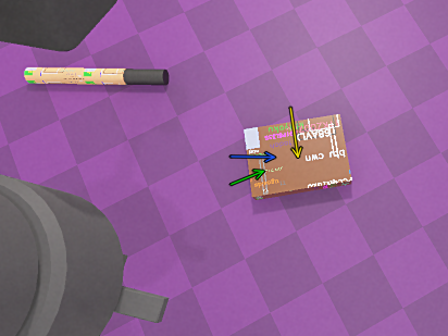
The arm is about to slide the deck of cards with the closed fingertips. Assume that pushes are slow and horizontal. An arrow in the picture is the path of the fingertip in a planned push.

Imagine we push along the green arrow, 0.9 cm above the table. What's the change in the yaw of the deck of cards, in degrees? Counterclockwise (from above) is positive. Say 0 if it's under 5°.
0
